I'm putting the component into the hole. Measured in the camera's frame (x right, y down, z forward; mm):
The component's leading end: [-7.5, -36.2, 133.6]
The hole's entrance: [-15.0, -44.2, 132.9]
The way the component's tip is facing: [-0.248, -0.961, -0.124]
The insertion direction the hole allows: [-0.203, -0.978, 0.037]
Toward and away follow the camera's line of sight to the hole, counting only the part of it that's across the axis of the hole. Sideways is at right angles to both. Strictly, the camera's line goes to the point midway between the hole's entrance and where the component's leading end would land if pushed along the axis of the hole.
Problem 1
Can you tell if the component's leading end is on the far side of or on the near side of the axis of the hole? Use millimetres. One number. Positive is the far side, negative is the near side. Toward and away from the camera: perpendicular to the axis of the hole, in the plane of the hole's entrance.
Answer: 1
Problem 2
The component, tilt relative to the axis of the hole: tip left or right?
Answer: left
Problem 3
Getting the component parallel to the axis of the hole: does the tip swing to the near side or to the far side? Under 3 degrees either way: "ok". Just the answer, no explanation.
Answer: far side
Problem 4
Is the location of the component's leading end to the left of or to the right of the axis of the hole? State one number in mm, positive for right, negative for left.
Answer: 6
